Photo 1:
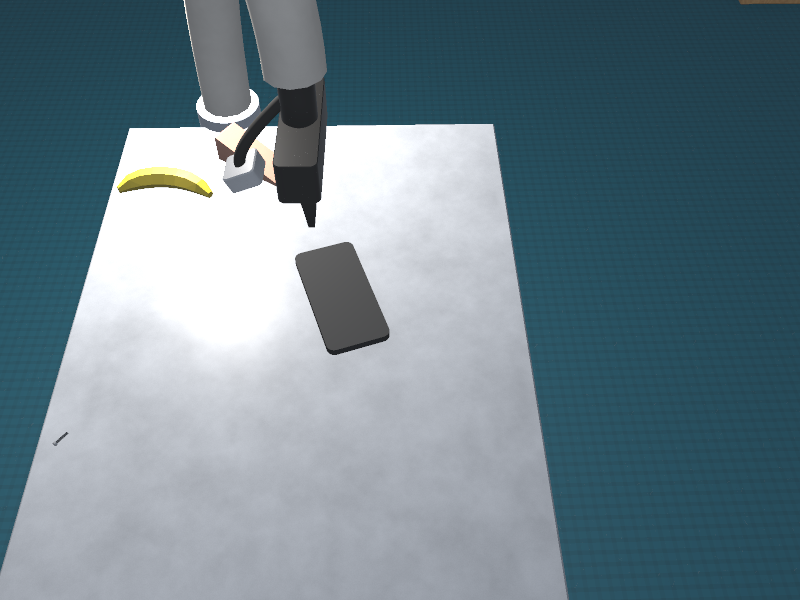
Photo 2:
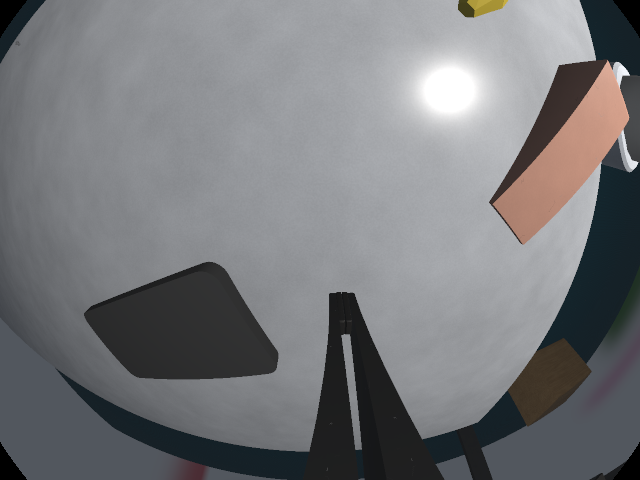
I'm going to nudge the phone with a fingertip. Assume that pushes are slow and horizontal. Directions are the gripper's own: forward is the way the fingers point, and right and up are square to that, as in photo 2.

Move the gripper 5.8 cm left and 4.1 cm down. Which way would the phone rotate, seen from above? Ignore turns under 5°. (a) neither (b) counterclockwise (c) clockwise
c

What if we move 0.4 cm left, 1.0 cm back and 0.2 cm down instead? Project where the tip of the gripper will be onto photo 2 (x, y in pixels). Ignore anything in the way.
(333, 317)

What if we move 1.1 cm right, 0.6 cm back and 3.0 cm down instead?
(360, 350)
